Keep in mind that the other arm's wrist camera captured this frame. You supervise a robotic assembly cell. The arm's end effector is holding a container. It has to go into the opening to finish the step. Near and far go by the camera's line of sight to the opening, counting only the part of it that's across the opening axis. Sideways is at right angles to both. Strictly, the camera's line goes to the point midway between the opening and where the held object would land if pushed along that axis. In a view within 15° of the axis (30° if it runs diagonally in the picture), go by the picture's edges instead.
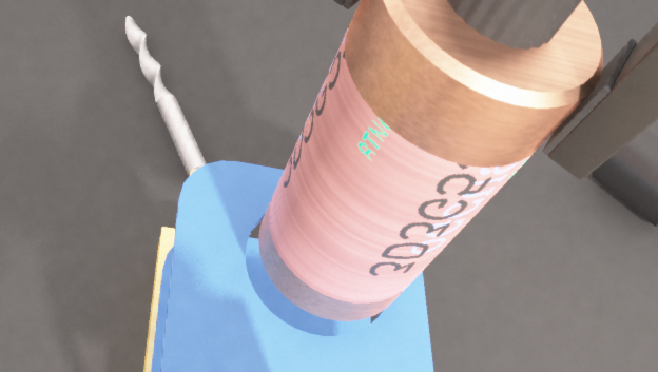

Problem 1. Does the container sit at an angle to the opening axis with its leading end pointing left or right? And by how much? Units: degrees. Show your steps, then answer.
Leading end at (332, 252)
50 mm back along its center line: (392, 162)
If it were straight, that would be at (392, 162)
The difference has a component of 0.0 px left
At about 3.77 px/mm, that's 0.0 / 3.77 = 0.0 mm
Its tail end leans asin(0.0 / 50) = 0° that way
Answer: 0°

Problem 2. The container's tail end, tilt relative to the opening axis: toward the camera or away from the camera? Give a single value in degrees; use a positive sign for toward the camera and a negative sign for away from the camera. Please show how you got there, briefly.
Leading end at (332, 252)
50 mm back along its center line: (392, 162)
If it were straight, that would be at (392, 162)
The difference has a component of 0.0 px away from the camera
At about 2.72 px/mm, that's 0.0 / 2.72 = 0.0 mm
Its tail end leans asin(0.0 / 50) = 0° that way
Answer: 0

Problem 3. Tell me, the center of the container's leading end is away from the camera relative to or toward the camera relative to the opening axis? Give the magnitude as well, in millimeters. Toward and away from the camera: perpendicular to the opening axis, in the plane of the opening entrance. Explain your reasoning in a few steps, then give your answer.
Leading end at (332, 252), opening at (321, 264)
Gap along the axis ≈ 10.5 mm
Pushed straight in, it lands at (322, 267)
Its miss has a component of 2.0 px toward the camera
Scale that way ≈ 2.43 px/mm
Offset = 2.0 / 2.43 = 0.8 mm
Answer: 0.8 mm toward
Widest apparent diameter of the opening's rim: 154 px
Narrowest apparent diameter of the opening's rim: 127 px
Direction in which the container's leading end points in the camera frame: [-0.30, 0.48, 0.82]
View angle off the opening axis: 34°
